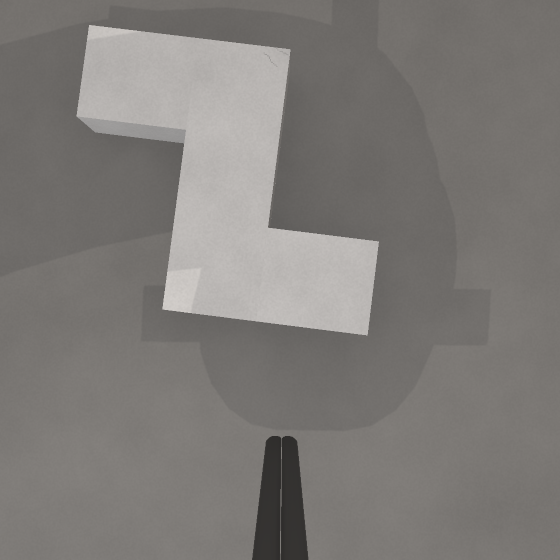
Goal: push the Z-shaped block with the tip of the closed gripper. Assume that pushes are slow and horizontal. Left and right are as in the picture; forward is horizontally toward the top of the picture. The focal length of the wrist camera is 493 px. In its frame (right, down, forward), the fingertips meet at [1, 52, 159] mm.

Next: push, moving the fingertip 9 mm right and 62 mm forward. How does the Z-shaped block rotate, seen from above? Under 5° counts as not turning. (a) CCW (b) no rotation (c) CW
a
